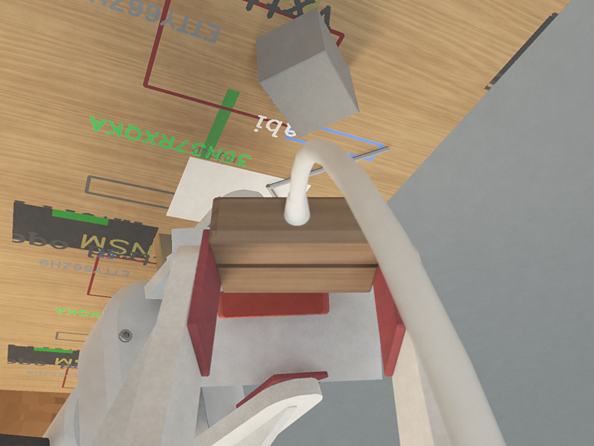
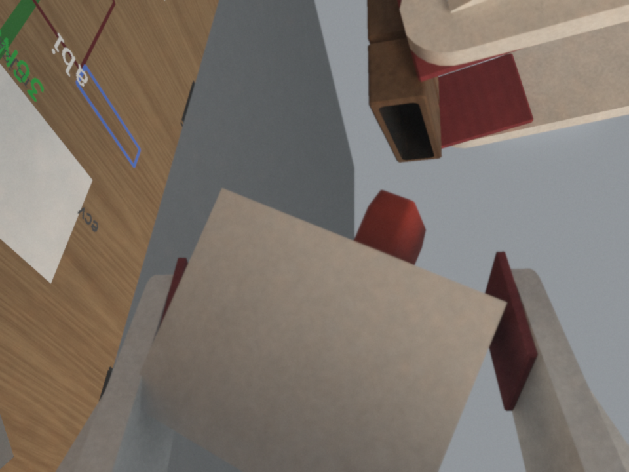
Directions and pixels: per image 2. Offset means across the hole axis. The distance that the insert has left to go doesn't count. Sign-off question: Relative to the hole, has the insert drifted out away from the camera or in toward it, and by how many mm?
In toward the camera, 6 mm
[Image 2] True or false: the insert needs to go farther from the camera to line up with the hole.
True
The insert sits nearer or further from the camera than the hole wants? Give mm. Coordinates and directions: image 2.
Nearer, 6 mm.
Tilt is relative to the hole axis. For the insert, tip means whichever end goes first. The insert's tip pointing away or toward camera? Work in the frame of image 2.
toward
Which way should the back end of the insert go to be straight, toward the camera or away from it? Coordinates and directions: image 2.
Toward the camera, by 4°.
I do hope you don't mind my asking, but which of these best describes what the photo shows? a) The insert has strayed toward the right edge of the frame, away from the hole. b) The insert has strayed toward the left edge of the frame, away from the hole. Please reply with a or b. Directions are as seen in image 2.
b
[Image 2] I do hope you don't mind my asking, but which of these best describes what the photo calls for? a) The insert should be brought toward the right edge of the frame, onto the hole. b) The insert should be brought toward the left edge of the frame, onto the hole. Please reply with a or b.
a
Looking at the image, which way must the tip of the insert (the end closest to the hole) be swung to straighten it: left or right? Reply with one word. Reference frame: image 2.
left
